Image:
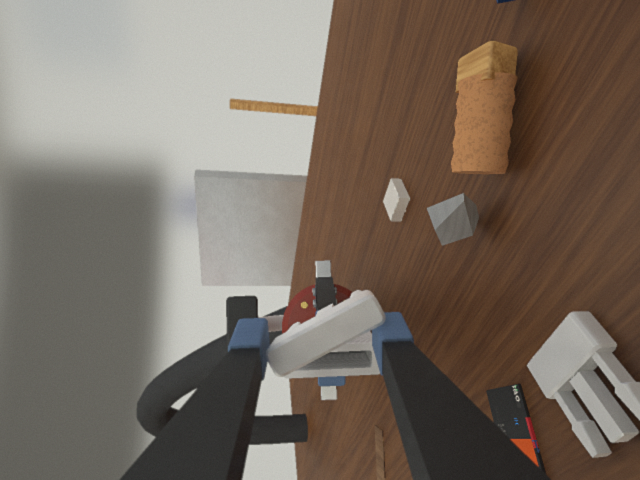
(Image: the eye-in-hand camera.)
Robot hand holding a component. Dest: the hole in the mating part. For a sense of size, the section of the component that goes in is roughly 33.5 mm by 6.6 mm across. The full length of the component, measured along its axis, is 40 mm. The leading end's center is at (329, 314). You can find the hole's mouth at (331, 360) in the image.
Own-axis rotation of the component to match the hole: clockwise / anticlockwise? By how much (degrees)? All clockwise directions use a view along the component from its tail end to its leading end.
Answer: 26° clockwise

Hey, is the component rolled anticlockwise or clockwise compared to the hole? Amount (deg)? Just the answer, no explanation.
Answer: 26° anticlockwise

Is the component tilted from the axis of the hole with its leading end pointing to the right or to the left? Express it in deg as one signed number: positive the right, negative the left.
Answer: 4

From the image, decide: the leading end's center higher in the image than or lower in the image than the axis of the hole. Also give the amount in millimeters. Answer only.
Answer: 20.3 mm higher

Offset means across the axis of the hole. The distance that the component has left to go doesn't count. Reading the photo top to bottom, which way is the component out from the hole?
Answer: Toward the top

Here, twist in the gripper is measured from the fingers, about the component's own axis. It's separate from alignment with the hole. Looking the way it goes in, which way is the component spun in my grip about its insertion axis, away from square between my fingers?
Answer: Counterclockwise
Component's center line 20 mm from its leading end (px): (327, 324)
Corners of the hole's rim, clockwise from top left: (290, 353), (371, 350), (372, 367), (290, 371)
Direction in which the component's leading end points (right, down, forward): [0.06, 0.03, 1.00]
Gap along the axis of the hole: 8.1 mm
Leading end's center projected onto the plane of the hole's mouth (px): (328, 311)
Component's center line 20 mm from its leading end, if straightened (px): (330, 324)
